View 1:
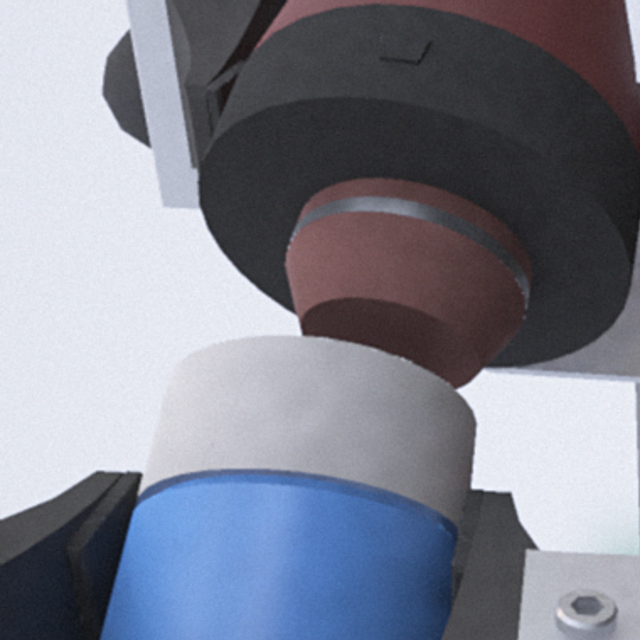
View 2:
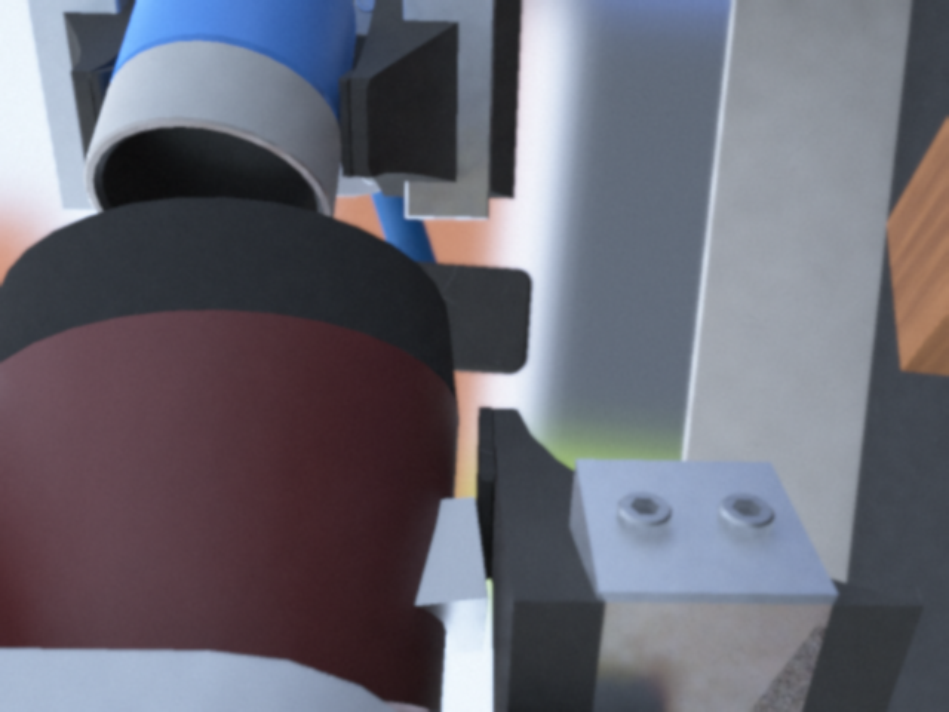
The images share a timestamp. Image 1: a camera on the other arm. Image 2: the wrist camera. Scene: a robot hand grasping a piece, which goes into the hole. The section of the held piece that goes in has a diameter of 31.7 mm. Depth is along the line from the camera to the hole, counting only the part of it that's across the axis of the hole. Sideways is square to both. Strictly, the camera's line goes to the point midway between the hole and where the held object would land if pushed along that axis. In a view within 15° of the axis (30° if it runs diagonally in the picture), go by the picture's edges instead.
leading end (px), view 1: [390, 349]
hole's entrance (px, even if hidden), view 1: [326, 412]
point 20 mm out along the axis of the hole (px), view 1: [350, 275]
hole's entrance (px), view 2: [211, 208]
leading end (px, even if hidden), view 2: [240, 255]
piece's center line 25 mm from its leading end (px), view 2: [234, 409]
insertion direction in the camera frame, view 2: [0.01, -0.86, 0.51]
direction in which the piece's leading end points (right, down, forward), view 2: [-0.11, -0.85, 0.51]
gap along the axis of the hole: 10 mm
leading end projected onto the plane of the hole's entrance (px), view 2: [250, 201]
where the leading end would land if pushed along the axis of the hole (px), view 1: [379, 421]
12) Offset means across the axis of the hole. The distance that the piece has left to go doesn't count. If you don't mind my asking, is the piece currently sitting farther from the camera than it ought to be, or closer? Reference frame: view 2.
closer
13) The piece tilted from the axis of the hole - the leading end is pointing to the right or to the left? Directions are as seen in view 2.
left
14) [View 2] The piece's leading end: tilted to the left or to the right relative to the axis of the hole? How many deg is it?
left, 6°
